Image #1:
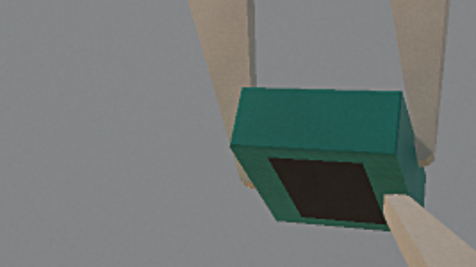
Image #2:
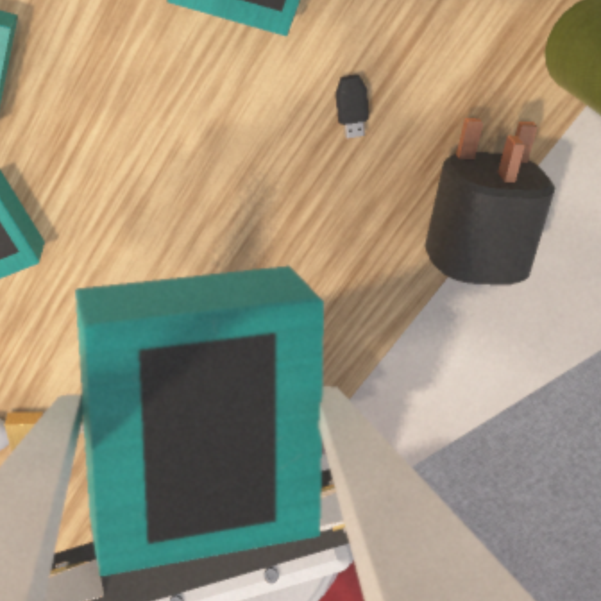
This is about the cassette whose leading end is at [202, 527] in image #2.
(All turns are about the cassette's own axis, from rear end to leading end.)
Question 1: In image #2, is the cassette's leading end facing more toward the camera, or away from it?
away
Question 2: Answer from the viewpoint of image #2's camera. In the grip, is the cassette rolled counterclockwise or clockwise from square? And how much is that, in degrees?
counterclockwise, 12°
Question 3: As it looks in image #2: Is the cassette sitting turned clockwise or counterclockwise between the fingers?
counterclockwise
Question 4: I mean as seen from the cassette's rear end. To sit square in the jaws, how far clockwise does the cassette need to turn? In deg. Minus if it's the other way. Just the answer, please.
12
